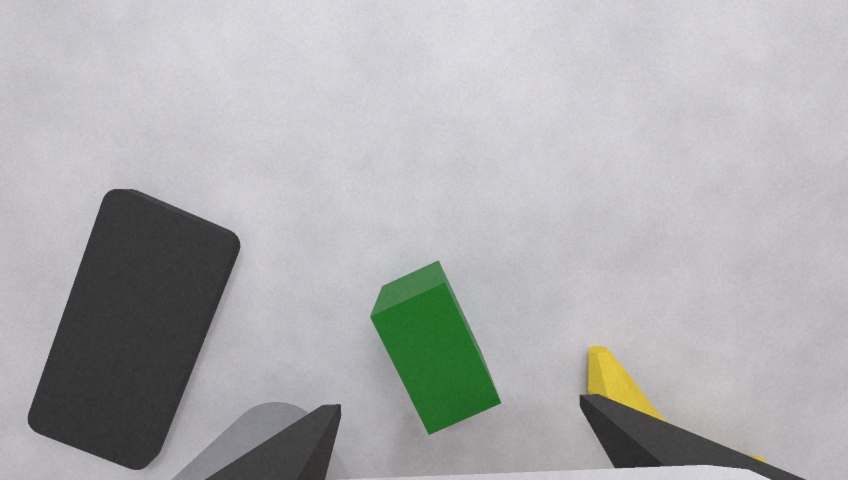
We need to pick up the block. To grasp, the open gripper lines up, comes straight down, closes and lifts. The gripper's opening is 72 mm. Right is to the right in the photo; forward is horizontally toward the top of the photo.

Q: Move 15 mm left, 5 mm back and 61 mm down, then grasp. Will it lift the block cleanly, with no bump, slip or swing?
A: Yes.

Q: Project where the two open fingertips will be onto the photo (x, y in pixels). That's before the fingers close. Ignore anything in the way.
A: [336, 345] and [492, 339]
